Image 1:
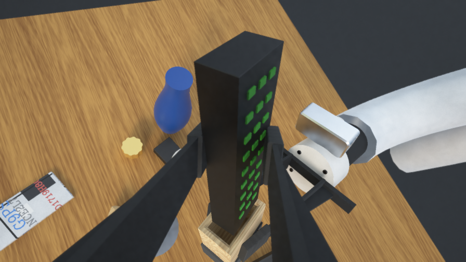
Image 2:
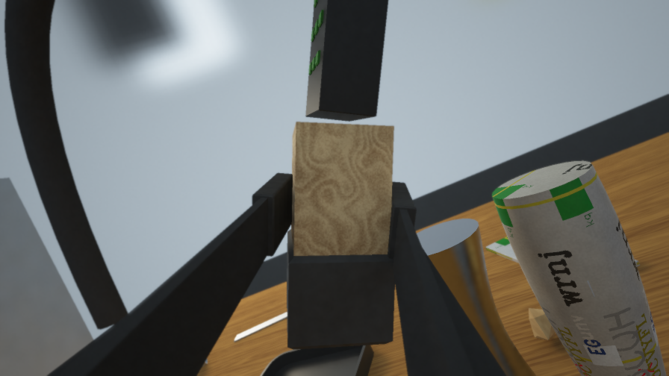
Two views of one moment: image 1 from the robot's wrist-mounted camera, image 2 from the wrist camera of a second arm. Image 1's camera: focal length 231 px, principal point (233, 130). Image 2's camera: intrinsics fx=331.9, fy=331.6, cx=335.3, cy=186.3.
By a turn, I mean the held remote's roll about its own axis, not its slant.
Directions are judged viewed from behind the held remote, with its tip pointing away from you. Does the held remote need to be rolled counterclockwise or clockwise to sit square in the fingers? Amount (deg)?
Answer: 26° counterclockwise
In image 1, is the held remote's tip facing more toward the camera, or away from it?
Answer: away
